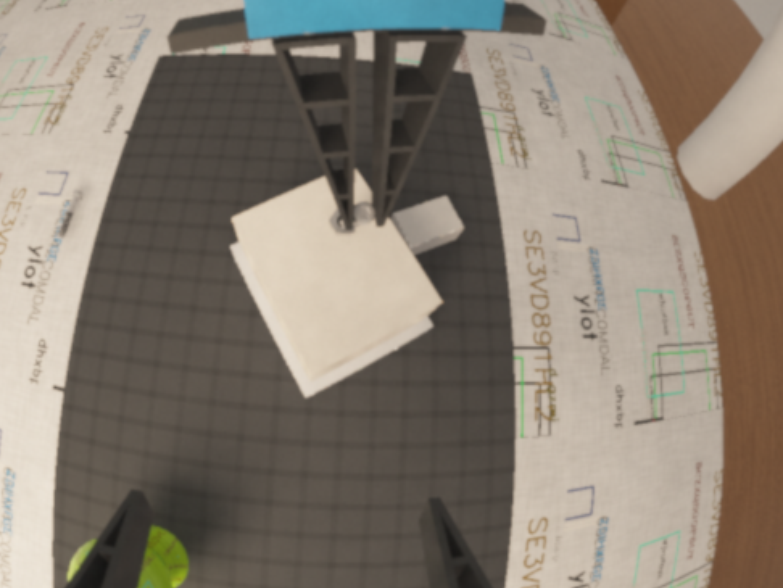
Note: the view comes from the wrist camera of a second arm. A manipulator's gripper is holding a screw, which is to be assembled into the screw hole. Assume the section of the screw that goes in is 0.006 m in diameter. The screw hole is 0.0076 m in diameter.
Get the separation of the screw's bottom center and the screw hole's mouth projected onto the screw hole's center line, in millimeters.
2
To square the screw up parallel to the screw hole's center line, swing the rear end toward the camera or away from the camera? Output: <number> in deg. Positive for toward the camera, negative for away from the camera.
-18.8
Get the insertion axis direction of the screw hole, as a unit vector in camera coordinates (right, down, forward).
[-0.02, 0.40, 0.91]
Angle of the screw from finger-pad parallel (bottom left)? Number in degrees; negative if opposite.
6.4
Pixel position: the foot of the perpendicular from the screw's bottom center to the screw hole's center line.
(344,218)
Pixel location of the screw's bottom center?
(346,222)
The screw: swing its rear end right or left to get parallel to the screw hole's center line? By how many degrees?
9.5° left
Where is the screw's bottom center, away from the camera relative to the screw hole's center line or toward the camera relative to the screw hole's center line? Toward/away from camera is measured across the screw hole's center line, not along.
Toward
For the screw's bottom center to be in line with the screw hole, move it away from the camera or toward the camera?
Away
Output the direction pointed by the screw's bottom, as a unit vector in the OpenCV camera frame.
[-0.12, 0.06, 0.99]
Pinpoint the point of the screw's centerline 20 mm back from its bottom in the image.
(355,217)
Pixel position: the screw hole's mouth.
(344,220)
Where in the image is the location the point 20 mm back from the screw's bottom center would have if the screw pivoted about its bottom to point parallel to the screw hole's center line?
(350,202)
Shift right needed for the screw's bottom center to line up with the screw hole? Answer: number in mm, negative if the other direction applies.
-1
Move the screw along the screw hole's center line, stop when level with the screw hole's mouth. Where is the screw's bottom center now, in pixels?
(345,225)
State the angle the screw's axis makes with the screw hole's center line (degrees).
21.0
